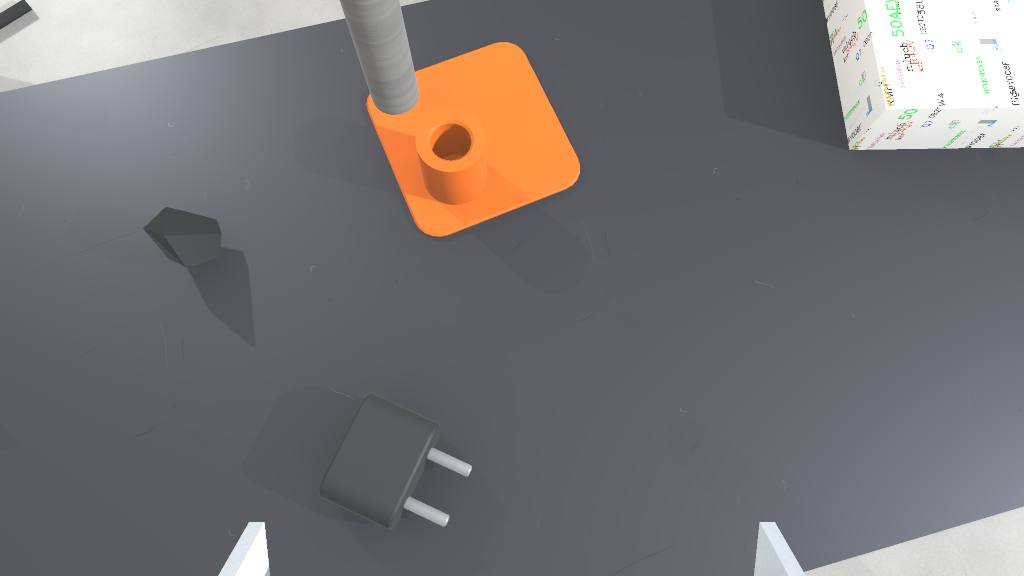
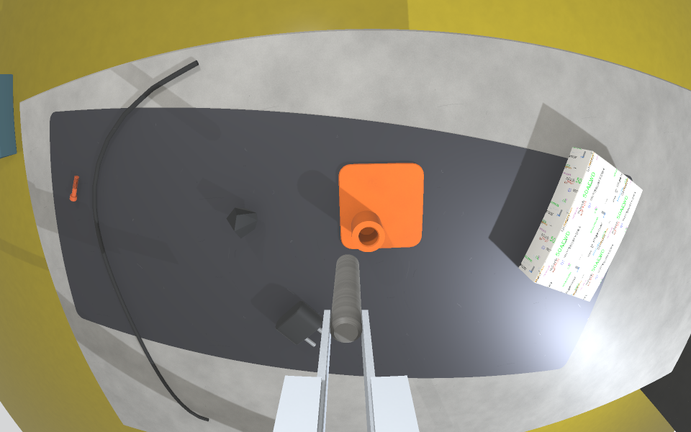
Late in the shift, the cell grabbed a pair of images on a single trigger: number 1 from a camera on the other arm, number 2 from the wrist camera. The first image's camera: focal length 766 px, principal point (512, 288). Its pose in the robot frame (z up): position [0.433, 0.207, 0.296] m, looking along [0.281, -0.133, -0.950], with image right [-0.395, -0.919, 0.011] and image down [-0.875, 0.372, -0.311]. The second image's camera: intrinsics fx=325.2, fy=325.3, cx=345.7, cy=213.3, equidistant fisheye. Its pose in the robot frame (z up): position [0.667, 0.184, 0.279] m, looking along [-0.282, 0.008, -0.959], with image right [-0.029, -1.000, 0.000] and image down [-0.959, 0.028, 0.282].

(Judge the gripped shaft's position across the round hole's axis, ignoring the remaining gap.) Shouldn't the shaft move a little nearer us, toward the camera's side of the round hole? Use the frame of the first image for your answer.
No
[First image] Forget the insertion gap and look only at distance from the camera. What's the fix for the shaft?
Move it away from the camera.
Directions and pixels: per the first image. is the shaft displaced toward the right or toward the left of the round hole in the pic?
toward the left
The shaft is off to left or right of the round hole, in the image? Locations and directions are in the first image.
Left
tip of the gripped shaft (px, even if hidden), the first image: (396, 97)
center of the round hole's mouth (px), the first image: (450, 140)
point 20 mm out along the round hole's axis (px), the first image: (446, 113)
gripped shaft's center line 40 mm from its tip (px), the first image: (374, 18)
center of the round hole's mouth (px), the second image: (368, 236)
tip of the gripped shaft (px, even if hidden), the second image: (347, 263)
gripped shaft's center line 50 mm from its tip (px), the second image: (346, 301)
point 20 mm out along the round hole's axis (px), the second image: (370, 246)
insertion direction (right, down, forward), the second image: [0.00, -0.28, 0.96]
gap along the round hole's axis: 44.3 mm
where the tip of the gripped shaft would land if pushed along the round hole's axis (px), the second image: (347, 240)
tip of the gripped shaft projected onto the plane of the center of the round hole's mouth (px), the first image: (411, 160)
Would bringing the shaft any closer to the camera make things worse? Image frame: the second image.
No
